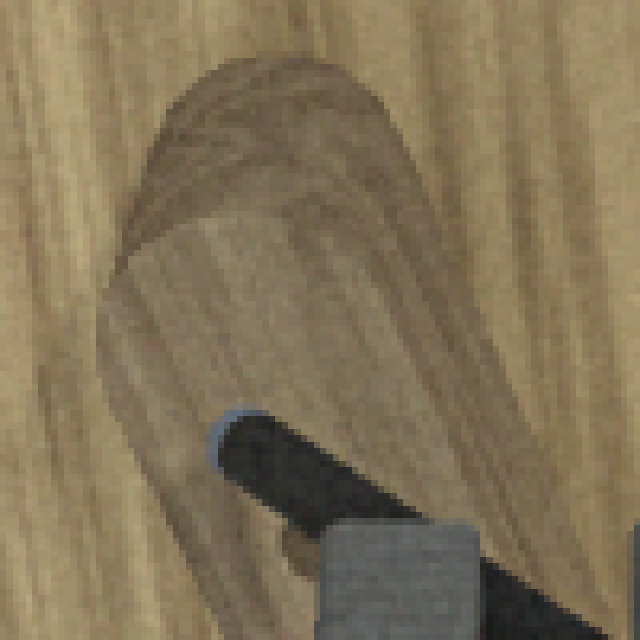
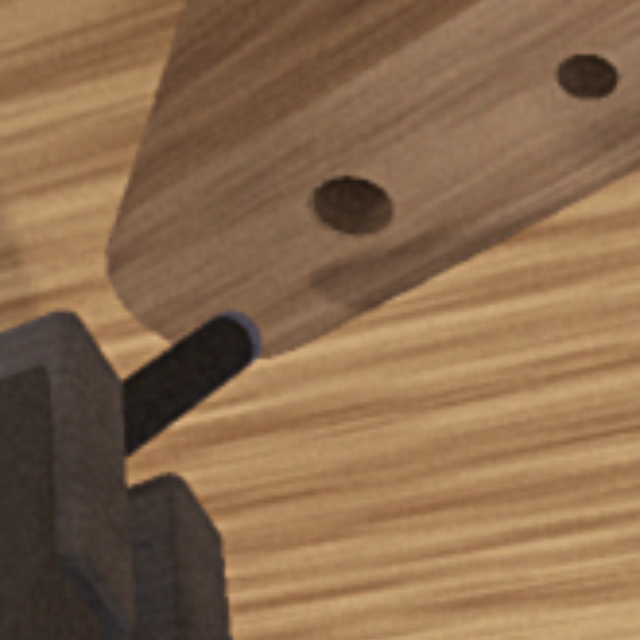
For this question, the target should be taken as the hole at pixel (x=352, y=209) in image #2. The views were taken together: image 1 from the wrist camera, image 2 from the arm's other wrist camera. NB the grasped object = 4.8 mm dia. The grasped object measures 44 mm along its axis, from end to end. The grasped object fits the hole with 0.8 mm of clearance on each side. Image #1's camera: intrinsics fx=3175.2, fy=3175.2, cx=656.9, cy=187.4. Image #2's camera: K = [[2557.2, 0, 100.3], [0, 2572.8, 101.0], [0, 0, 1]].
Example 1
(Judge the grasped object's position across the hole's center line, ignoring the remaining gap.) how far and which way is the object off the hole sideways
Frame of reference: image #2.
6.4 mm left

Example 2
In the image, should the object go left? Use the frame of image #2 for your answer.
No

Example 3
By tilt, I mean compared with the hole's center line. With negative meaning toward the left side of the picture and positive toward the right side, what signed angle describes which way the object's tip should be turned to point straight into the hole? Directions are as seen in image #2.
-19°

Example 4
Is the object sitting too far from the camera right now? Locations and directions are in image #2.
Yes

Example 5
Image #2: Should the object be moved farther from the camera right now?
No

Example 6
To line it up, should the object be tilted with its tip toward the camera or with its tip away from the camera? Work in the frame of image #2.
Tilt it 25° with its tip toward the camera.

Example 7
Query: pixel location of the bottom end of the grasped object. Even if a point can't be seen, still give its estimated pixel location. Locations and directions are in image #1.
(239, 440)

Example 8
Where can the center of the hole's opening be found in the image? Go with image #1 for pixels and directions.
(329, 544)

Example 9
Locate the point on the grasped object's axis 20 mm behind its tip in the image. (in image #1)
(391, 544)

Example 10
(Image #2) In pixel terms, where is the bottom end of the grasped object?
(235, 338)

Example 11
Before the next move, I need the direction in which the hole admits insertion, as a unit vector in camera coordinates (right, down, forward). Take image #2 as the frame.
[0.23, -0.67, 0.71]

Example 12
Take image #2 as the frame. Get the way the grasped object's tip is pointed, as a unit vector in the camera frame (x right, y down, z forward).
[0.46, -0.22, 0.86]

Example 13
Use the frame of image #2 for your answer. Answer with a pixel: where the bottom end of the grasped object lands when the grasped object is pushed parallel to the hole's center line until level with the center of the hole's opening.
(252, 273)

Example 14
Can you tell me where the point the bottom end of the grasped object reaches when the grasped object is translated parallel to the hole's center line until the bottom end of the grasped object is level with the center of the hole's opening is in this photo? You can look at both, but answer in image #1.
(248, 395)

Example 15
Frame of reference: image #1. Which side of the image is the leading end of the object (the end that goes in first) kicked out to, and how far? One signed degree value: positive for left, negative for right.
29°

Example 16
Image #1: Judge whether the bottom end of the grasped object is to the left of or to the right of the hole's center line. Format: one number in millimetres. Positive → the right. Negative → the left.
-6.6

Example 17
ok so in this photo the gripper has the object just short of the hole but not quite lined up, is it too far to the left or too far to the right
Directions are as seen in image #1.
too far to the left
